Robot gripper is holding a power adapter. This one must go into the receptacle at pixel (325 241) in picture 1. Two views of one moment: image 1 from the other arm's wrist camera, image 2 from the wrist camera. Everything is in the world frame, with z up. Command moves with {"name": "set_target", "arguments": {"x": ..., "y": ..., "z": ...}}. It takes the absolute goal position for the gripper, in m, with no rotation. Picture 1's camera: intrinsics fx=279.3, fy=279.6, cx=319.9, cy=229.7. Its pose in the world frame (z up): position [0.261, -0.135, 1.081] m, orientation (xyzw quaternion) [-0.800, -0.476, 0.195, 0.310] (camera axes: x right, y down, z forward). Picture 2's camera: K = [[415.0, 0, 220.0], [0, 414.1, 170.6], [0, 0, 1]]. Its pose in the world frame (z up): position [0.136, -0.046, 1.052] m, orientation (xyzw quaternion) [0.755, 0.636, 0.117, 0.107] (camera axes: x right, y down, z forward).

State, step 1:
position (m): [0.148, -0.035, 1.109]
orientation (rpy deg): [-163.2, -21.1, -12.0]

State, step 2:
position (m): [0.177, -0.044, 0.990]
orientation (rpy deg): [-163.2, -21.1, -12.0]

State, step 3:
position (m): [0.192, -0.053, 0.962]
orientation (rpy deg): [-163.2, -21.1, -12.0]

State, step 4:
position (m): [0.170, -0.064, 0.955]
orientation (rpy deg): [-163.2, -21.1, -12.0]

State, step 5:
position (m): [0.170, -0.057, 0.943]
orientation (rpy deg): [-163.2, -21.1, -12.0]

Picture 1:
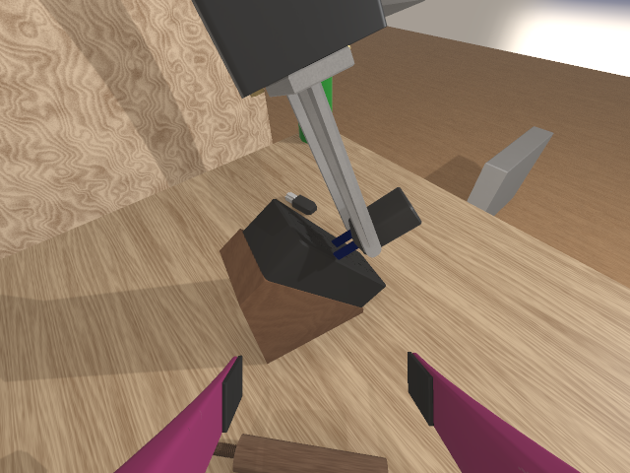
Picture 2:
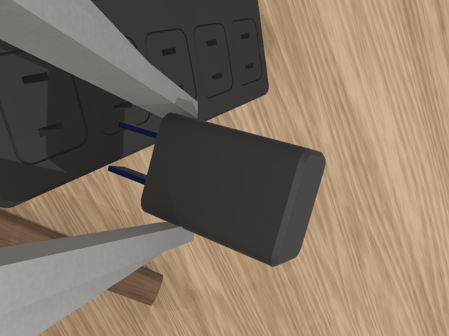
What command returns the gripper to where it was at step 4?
{"name": "set_target", "arguments": {"x": 0.170, "y": -0.064, "z": 0.955}}

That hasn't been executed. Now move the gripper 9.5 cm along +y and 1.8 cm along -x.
{"name": "set_target", "arguments": {"x": 0.152, "y": 0.038, "z": 0.943}}
